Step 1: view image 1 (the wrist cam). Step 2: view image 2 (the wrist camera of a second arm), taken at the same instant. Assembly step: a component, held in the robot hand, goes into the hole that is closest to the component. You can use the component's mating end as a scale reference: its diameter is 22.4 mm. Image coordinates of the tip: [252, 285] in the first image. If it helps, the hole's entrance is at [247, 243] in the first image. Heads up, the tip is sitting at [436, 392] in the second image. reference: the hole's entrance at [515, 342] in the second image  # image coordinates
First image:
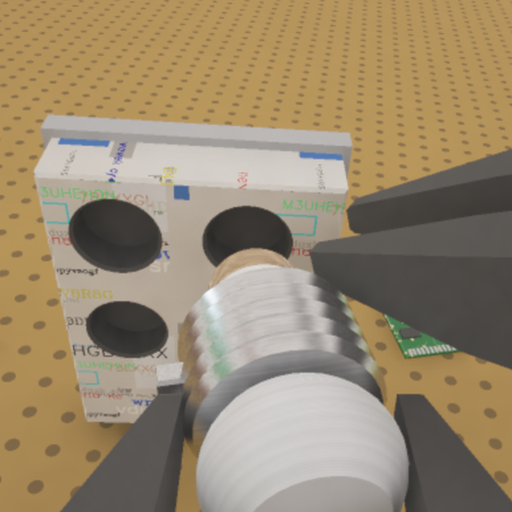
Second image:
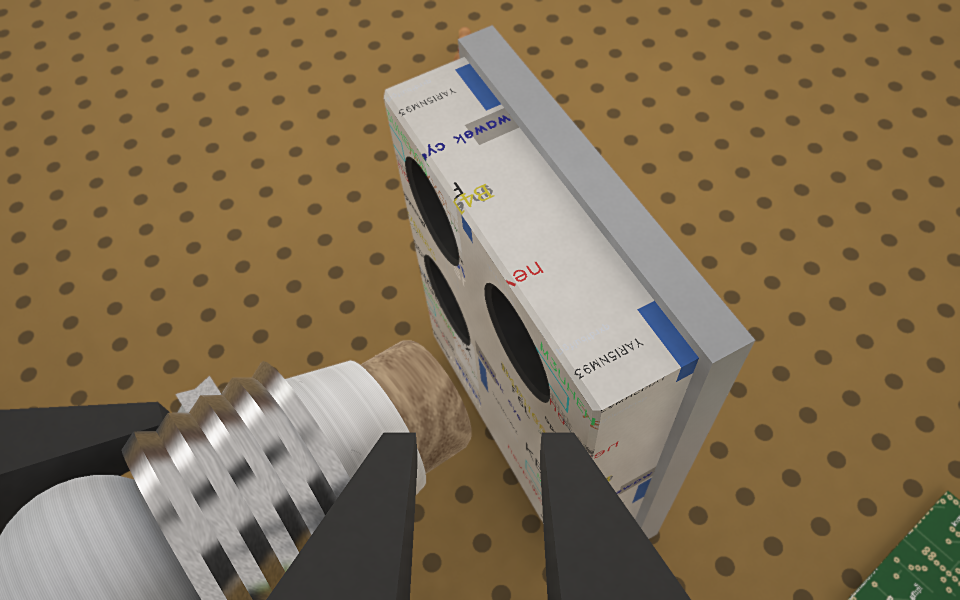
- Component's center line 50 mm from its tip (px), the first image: [291, 428]
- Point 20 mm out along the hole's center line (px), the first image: [245, 292]
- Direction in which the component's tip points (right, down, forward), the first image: [-0.19, -0.54, 0.82]
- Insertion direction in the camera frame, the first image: [-0.03, -0.65, 0.76]
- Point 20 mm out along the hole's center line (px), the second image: [420, 391]
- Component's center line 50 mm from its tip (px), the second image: [175, 553]
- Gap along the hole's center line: 17.5 mm
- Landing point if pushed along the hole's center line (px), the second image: [520, 349]
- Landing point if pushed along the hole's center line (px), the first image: [253, 243]

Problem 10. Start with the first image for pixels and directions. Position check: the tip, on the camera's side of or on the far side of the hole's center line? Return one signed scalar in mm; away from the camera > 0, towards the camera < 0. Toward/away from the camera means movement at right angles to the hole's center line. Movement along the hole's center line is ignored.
-0.2

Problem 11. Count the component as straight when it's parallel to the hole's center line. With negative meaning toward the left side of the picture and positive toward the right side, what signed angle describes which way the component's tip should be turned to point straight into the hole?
+9.0°

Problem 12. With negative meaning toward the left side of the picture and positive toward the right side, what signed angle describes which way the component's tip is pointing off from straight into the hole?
-9.0°

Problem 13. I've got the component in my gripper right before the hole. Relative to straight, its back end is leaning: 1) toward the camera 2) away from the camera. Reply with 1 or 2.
1

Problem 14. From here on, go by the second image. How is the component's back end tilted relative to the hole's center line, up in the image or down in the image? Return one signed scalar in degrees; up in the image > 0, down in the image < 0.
-4.6
